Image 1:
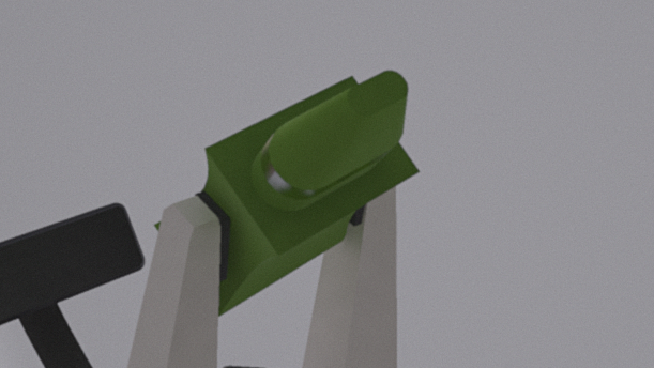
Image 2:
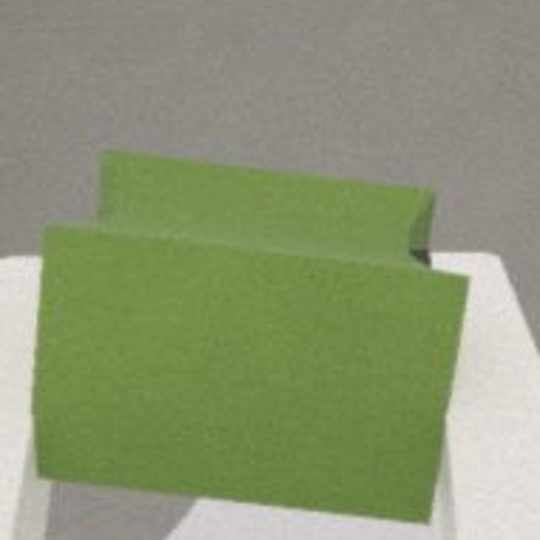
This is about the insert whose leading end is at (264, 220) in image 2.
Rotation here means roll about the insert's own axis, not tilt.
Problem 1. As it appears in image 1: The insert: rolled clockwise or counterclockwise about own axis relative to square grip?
counterclockwise
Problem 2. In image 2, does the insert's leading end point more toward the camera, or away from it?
away
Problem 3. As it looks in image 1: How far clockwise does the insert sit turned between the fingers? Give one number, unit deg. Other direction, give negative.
-7.7
